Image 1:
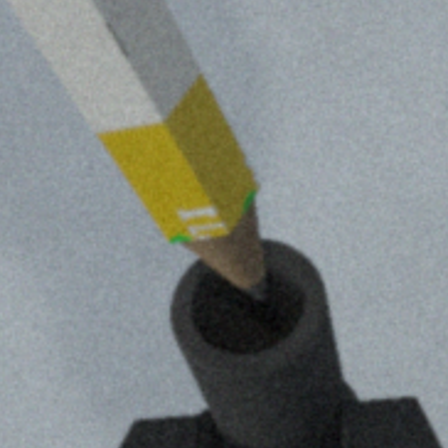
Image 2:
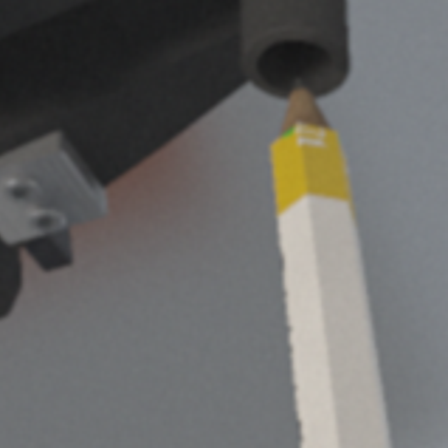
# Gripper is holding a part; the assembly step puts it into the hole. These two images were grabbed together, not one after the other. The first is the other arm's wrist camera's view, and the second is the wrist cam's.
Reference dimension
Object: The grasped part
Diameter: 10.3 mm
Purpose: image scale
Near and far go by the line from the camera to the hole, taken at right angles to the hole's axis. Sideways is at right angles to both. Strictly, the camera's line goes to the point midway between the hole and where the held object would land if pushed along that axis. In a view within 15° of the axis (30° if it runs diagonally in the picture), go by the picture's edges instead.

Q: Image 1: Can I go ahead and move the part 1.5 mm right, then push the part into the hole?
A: No. That move goes the wrong way. Tilt the part's back end 8 deg right and 9 deg toward the camera, pivoting on its leading end. Move the part 1.5 mm left. Then slide it straight in.
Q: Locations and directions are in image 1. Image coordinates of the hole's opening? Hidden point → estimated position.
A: [248, 303]
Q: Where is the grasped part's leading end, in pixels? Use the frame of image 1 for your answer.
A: [262, 296]
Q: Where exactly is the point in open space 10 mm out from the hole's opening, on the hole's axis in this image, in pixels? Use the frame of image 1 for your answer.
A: [230, 251]
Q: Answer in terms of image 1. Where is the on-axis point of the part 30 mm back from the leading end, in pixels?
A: [134, 81]
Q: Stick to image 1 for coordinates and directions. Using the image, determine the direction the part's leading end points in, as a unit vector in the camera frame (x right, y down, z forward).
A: [0.18, 0.59, 0.79]
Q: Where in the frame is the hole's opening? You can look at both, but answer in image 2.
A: [296, 67]
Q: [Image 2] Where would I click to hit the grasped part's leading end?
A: [299, 81]
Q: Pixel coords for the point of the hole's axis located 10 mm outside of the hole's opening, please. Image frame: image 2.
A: [298, 122]
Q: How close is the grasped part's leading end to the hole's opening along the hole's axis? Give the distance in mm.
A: 1.3 mm
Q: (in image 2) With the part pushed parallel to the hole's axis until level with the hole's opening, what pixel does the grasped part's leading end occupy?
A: [299, 74]
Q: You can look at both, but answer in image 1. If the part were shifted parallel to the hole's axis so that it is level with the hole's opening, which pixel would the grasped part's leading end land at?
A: [264, 302]
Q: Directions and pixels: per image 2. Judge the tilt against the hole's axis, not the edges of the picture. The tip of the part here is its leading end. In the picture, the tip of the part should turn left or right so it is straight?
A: right
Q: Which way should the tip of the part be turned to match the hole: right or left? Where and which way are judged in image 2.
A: Right
